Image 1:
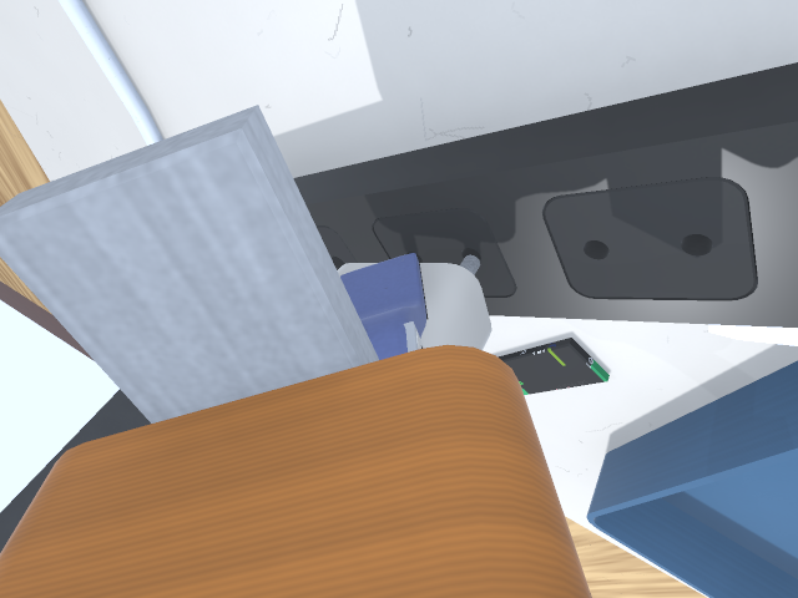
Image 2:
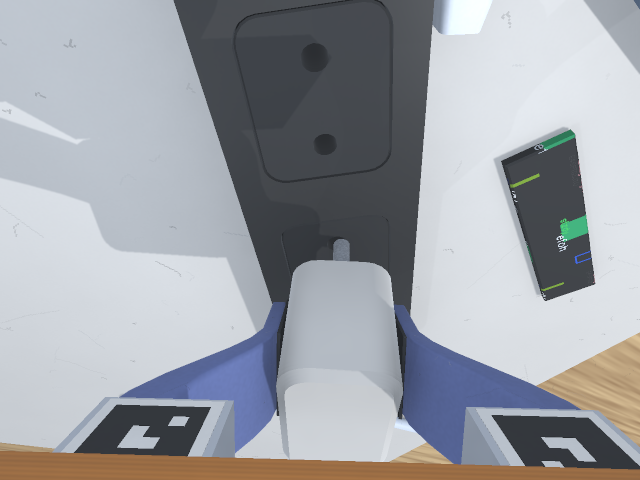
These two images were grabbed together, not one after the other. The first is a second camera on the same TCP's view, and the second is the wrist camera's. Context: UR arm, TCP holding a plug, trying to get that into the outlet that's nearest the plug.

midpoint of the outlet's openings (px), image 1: (441, 257)
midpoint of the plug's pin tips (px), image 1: (440, 260)
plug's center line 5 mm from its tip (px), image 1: (432, 271)
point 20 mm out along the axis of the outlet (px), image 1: (406, 310)
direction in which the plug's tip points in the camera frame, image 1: [0.45, -0.61, 0.66]
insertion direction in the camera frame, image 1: [0.48, -0.70, 0.53]
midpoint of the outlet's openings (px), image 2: (339, 266)
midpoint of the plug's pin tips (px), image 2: (340, 268)
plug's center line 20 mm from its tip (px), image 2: (338, 324)
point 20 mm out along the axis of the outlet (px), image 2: (347, 324)
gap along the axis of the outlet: 1.2 mm
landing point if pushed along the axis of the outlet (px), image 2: (339, 265)
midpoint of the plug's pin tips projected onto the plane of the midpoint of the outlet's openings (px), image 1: (442, 257)
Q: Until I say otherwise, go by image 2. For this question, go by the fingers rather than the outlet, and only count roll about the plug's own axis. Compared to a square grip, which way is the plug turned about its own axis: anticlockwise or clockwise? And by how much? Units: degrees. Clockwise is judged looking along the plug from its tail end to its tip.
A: 0 degrees
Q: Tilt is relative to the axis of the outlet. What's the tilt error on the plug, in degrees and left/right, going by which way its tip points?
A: 7° right
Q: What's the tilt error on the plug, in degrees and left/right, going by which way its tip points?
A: 7° right
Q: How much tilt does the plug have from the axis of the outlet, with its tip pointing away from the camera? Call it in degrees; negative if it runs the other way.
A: 6
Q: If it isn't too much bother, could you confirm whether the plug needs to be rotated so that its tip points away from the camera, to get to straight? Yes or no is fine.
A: No
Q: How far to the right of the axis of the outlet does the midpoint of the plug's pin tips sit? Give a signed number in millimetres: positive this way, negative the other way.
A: 0.1
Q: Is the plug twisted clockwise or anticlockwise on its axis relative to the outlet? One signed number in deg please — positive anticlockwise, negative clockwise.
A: -7
